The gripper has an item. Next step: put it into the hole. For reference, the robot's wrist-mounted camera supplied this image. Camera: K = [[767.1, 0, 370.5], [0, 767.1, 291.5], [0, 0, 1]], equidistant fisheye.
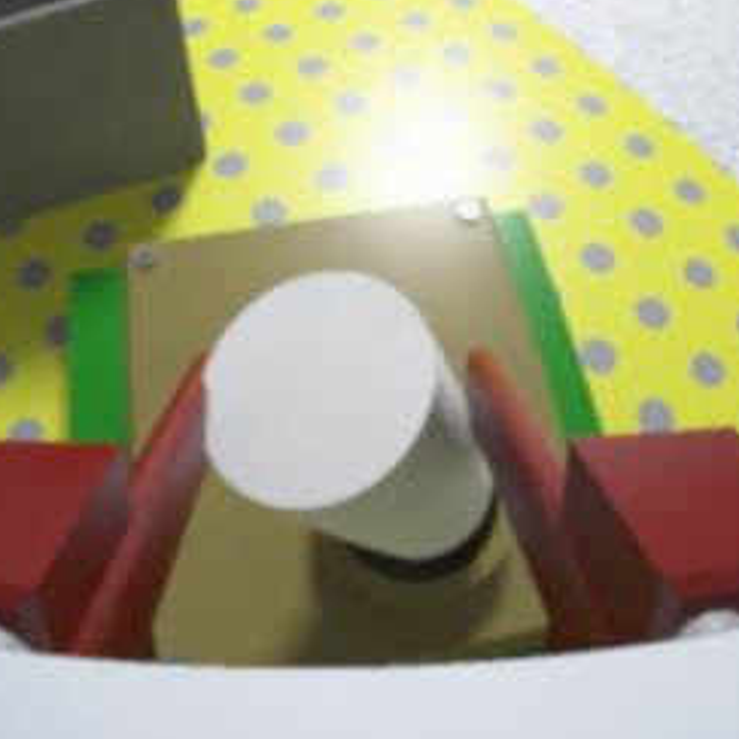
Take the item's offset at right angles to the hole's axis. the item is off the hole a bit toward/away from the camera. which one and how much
away, 1.0 mm
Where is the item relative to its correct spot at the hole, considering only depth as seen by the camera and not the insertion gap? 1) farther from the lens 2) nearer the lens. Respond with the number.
1
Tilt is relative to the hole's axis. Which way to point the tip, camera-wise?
Toward the camera.
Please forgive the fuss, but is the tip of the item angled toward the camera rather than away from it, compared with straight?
No
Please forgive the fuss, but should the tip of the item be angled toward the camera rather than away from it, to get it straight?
Yes
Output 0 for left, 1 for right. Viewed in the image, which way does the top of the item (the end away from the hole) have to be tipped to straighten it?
1
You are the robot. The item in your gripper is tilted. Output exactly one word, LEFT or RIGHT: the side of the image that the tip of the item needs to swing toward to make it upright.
LEFT
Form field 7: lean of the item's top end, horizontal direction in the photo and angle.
Left, 20°
